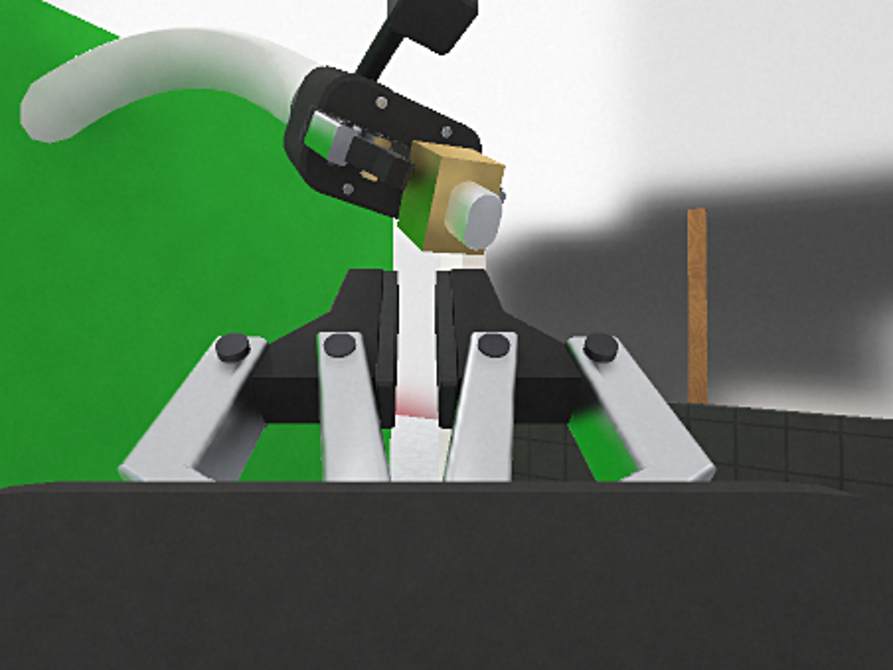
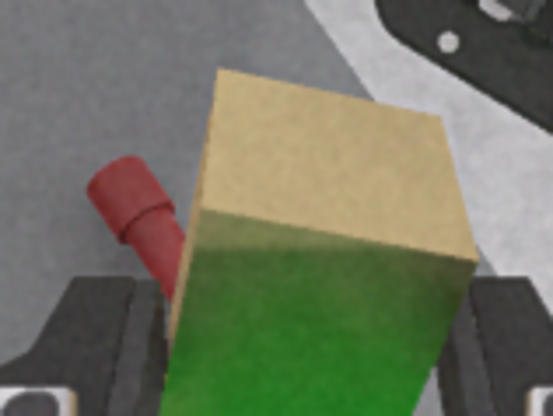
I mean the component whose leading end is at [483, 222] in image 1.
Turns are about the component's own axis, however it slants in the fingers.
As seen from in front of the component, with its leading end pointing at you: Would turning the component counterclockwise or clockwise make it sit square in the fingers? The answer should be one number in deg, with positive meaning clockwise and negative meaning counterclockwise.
+13.3

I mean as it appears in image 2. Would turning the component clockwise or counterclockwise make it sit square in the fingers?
Counterclockwise

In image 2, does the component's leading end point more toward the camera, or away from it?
Away

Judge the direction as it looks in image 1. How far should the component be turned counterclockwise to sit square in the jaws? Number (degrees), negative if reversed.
-13.3
